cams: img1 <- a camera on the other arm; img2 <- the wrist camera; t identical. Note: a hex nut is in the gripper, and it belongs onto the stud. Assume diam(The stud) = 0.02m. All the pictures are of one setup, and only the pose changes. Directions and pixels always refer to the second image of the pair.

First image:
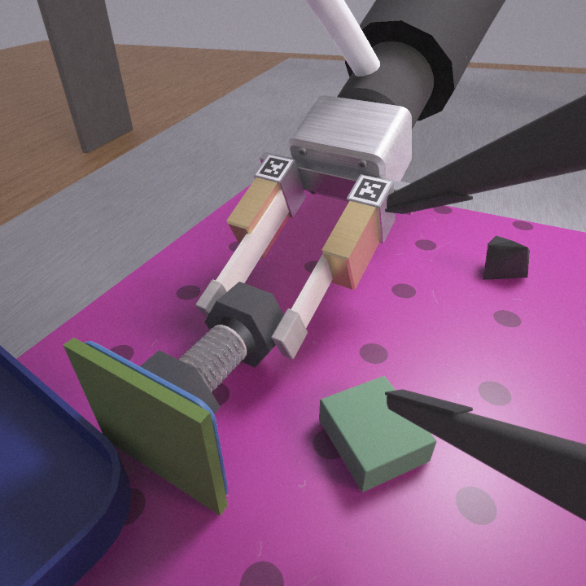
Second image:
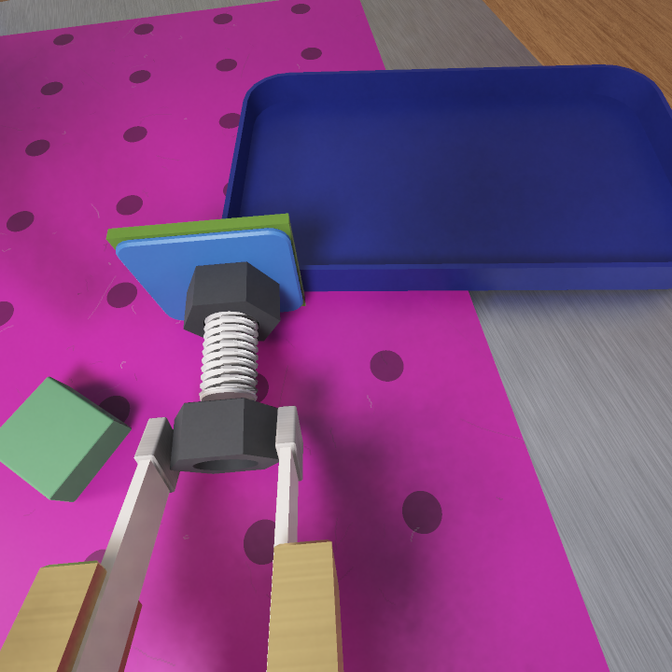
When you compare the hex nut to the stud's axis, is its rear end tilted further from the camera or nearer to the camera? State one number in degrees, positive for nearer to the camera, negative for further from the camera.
0
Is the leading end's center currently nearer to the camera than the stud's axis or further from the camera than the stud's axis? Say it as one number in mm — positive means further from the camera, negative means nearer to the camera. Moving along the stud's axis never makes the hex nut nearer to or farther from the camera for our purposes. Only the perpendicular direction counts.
0
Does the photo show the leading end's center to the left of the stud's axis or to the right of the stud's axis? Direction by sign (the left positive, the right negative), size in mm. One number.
0
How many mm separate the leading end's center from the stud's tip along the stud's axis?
5 mm

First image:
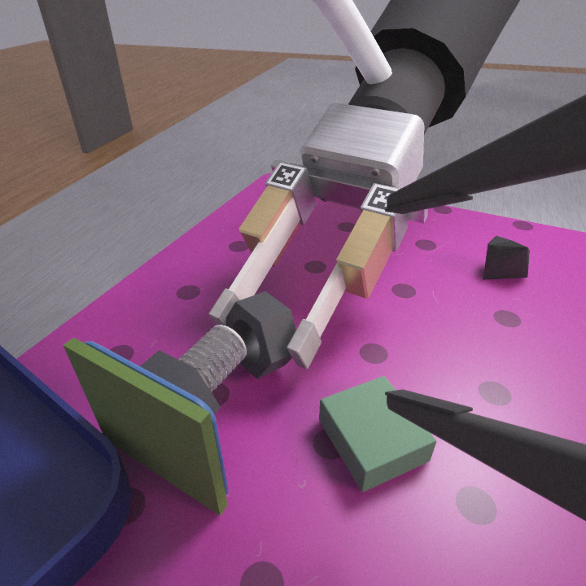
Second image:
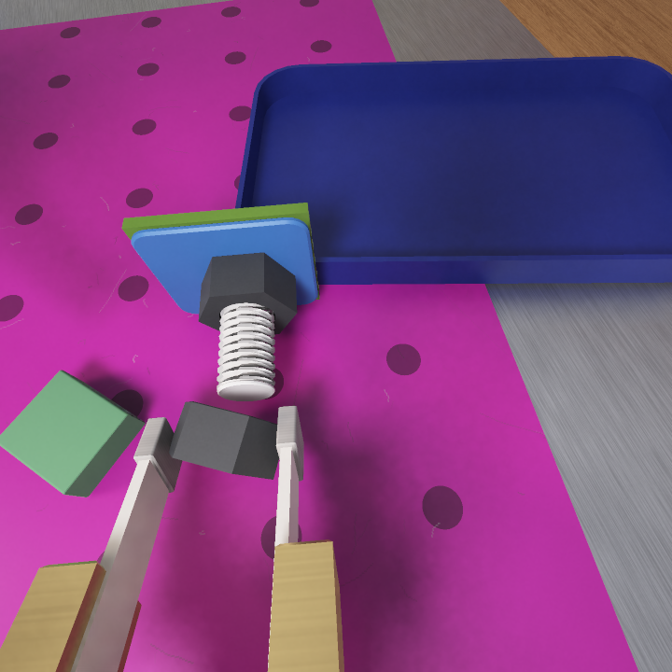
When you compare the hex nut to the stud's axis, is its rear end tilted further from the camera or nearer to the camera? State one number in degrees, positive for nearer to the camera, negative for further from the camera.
-13
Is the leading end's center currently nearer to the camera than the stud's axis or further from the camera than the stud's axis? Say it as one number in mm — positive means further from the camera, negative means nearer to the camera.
4
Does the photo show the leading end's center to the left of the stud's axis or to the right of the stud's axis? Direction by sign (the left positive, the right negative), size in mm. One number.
3
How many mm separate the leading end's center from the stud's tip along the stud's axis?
6 mm

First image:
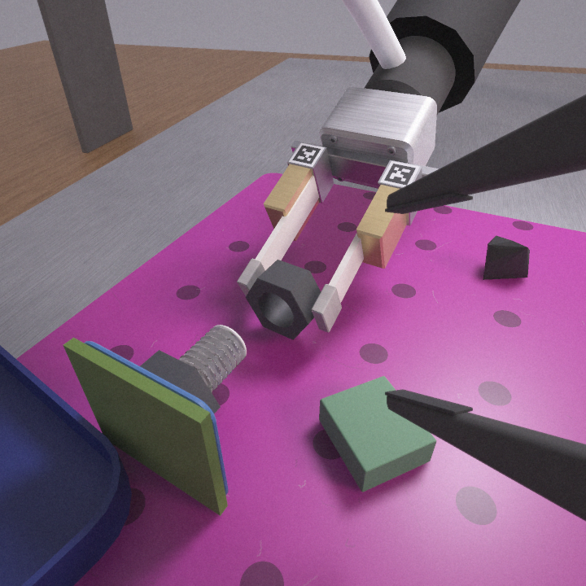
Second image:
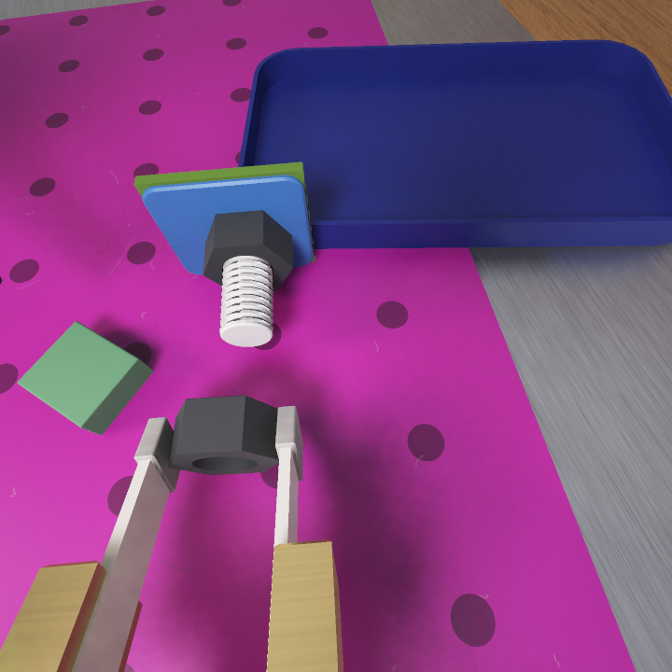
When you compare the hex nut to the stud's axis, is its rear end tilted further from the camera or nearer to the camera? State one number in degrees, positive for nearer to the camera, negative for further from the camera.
3
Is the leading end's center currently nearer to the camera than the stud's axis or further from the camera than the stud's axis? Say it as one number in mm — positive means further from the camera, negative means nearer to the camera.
2
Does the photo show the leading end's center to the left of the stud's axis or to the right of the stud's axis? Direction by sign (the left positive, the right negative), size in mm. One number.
5
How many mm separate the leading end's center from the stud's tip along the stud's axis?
29 mm

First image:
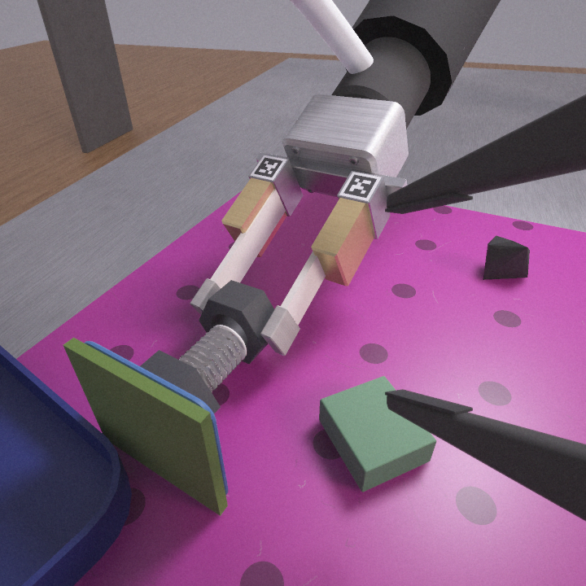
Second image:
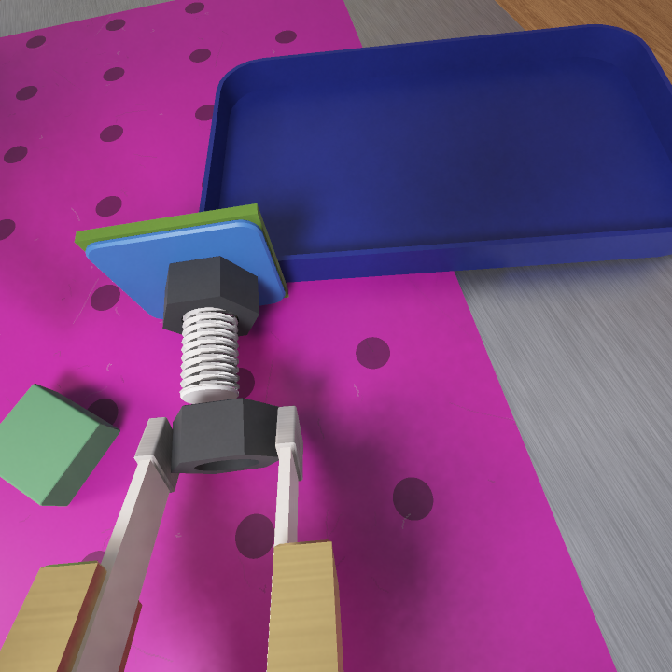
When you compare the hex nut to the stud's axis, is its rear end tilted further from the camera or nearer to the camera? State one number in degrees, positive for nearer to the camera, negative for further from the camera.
0
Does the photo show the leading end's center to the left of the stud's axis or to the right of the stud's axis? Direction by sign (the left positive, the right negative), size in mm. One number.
-5
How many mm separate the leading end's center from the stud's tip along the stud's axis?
6 mm
